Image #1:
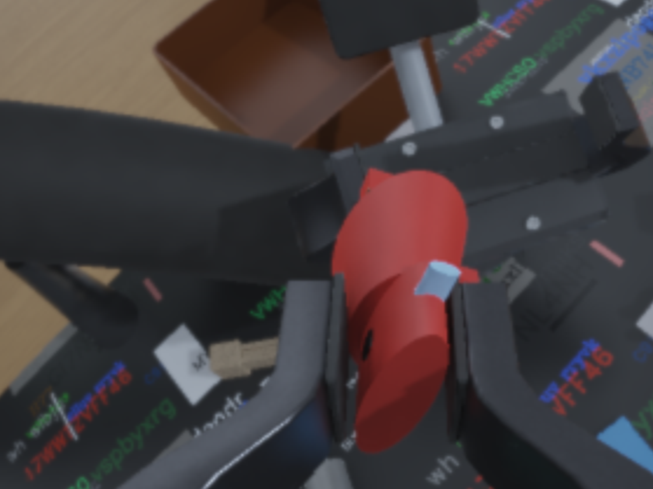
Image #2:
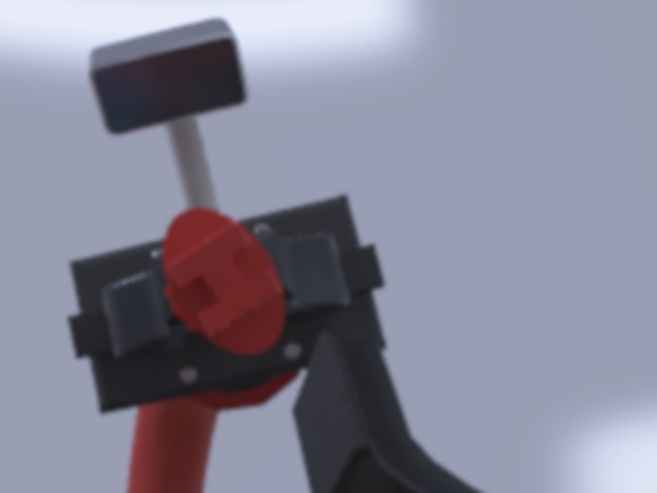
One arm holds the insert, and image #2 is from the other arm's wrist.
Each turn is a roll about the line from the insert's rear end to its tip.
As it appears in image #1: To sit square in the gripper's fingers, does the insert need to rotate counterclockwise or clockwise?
counterclockwise
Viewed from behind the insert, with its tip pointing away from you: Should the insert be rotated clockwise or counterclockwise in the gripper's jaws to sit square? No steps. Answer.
counterclockwise
